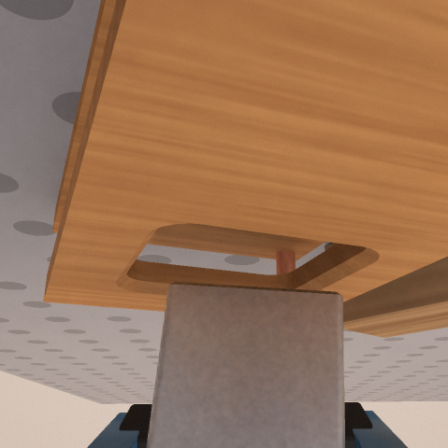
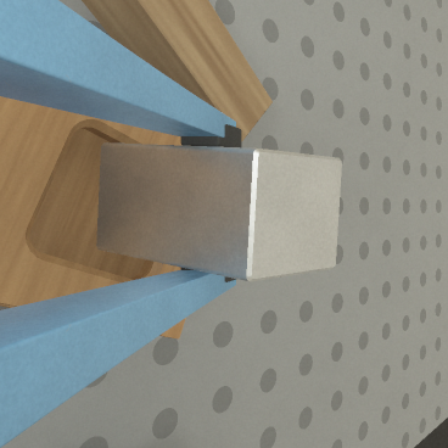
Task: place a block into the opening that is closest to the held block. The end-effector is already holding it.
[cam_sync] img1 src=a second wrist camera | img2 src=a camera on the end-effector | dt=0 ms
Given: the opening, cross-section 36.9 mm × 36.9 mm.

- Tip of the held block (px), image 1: [254, 312]
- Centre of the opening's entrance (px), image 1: [238, 272]
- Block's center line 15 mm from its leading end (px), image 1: [249, 393]
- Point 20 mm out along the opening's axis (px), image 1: [239, 383]
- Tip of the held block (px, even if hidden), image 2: [149, 197]
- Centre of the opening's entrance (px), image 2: [119, 206]
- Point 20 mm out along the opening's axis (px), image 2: [167, 206]
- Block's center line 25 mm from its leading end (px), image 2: [205, 203]
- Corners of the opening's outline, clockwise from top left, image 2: [83, 119], [188, 175], [150, 284], [27, 247]
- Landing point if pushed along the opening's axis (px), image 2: [134, 197]
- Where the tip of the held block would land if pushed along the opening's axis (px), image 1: [253, 279]

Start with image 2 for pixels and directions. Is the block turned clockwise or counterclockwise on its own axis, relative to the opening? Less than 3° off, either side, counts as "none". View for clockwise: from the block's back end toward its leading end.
Counterclockwise

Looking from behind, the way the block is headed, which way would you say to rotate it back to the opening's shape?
Clockwise.

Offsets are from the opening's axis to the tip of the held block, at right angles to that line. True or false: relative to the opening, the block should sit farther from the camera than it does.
False

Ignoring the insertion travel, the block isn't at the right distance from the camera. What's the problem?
It's too far from the camera.

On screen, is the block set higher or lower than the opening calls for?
higher

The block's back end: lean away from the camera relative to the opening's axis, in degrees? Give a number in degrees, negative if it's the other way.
-5

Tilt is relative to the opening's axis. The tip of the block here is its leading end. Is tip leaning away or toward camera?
away

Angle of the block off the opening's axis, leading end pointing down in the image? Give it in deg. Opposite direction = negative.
-4

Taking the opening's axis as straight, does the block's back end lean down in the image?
Yes
